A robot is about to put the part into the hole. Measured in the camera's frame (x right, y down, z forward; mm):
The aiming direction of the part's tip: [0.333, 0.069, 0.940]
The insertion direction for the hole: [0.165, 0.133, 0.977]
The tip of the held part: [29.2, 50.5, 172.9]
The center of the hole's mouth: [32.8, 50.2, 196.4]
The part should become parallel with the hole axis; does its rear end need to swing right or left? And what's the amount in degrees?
10.0 deg right
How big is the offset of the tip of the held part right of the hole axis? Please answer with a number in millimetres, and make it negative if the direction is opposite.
0.3
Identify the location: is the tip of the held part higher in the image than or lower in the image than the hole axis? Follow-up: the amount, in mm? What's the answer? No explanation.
3.5 mm lower
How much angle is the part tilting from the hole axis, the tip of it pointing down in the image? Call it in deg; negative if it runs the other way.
-3.4
